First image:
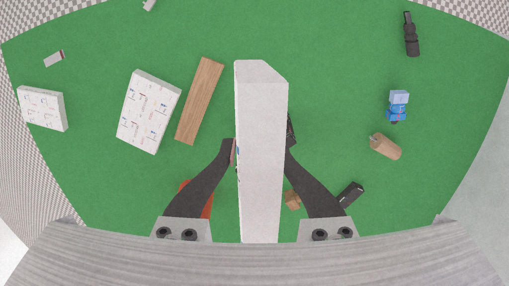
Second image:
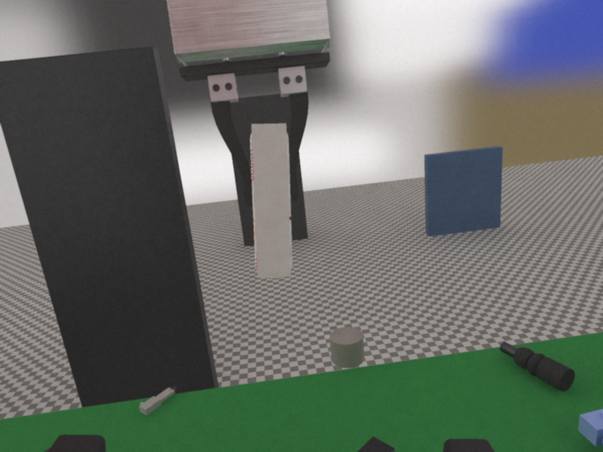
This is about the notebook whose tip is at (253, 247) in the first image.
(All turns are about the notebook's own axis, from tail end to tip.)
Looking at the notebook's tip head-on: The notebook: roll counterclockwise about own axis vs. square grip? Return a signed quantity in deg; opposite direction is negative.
-4.9
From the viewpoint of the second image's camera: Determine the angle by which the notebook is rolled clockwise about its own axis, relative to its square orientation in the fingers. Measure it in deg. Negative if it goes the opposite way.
+4.9
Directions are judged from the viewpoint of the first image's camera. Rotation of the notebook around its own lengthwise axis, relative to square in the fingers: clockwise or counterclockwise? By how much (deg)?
4.9° counterclockwise
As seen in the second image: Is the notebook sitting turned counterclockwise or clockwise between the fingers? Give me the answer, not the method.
clockwise
